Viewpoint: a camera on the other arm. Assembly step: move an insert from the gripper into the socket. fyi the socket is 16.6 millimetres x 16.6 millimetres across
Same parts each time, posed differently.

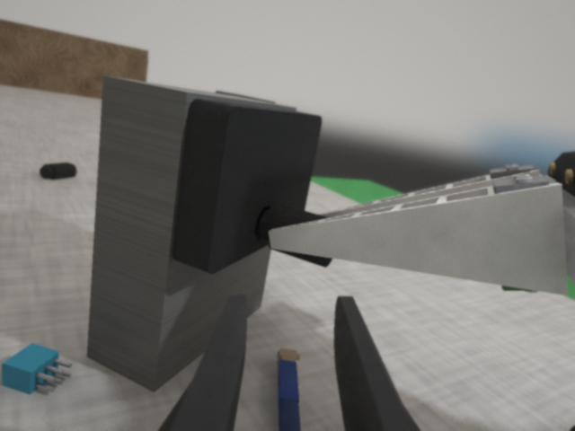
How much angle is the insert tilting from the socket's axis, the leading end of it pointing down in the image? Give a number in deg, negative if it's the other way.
0

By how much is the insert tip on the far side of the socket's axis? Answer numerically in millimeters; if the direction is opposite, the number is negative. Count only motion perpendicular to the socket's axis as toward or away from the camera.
0.0
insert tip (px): (265,223)
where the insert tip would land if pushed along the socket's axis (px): (263,222)

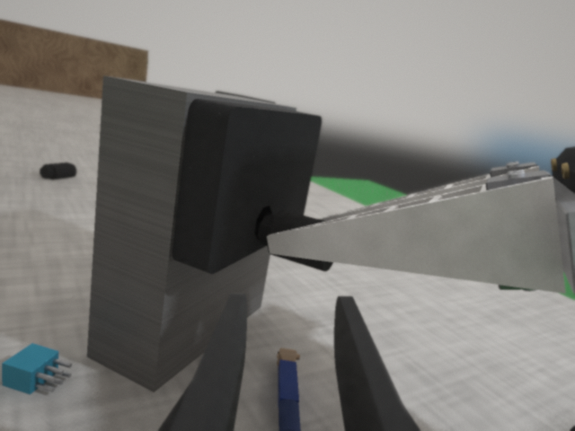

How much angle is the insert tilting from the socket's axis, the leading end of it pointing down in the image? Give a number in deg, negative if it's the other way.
1

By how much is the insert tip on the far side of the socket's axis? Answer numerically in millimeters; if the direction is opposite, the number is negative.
0.7
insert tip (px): (265,228)
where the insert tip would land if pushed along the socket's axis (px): (262,227)

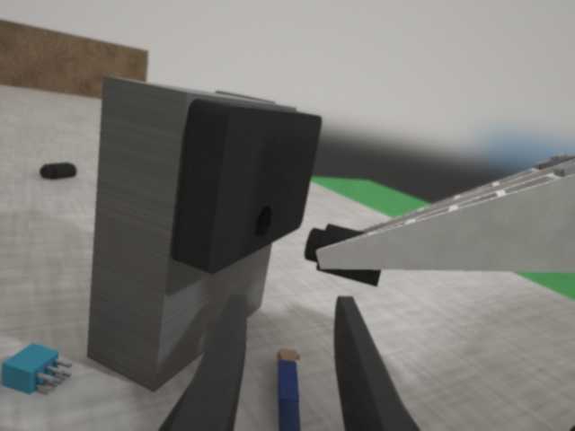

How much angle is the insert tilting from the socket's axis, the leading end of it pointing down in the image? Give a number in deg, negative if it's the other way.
3

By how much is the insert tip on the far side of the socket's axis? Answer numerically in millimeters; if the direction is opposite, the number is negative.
0.4
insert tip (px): (308,243)
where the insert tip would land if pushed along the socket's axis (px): (262,228)

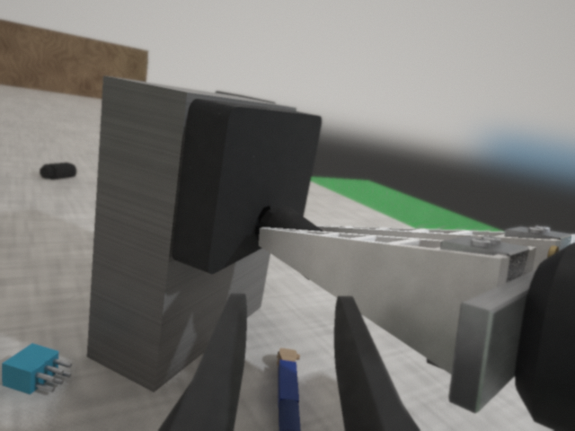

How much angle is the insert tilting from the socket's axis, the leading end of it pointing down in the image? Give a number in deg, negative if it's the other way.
-16

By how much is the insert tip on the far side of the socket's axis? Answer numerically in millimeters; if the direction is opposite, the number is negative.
1.1
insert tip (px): (271,220)
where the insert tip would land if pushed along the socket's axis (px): (265,219)

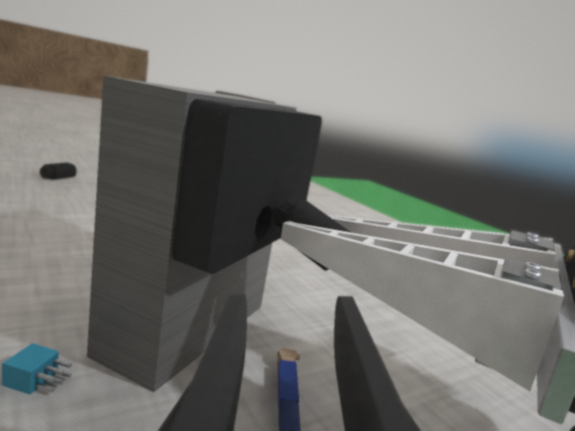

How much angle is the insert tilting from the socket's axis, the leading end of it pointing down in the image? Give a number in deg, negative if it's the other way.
-19

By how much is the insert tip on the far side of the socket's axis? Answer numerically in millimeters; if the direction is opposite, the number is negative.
7.8
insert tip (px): (283,211)
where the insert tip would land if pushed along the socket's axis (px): (274,208)
